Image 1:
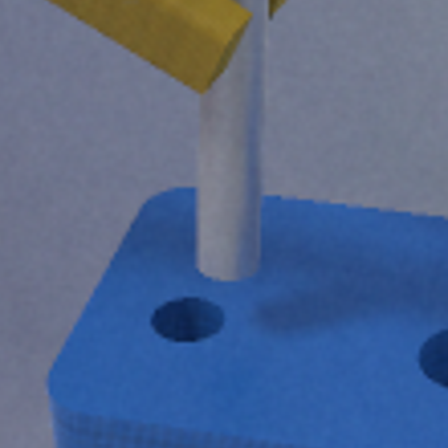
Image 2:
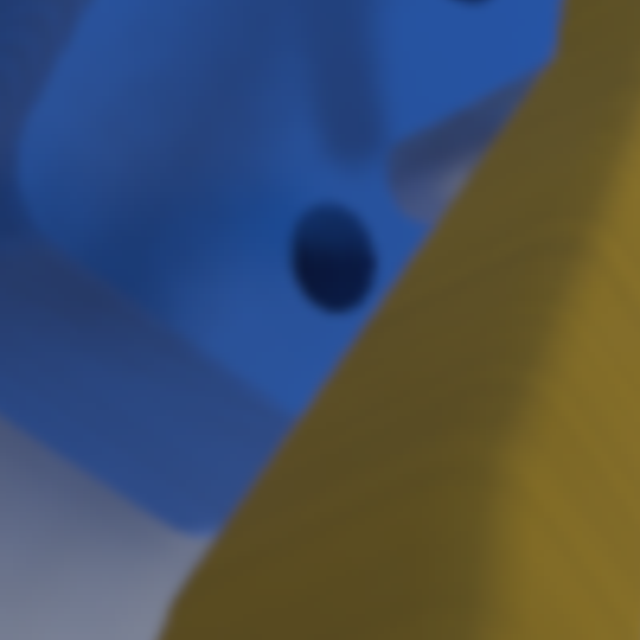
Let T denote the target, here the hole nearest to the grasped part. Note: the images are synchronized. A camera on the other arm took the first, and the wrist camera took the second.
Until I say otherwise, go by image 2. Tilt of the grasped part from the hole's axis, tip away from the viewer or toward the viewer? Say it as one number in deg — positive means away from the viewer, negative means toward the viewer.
3
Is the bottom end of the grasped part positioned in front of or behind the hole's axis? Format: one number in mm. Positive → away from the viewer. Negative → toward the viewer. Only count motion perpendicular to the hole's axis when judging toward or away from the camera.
3.4
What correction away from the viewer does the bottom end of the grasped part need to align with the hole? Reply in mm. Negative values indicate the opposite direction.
-3.4
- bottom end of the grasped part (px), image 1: (227, 264)
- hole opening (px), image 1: (188, 319)
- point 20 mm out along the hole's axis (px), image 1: (178, 168)
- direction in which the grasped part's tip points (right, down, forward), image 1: [-0.05, 0.83, 0.56]
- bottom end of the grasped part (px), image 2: (423, 179)
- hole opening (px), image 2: (333, 257)
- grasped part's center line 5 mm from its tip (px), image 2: (463, 159)
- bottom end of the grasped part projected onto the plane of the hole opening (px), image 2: (353, 202)
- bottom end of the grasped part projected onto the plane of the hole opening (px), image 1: (230, 324)
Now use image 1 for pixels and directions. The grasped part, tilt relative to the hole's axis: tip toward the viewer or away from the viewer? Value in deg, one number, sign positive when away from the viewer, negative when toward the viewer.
-5
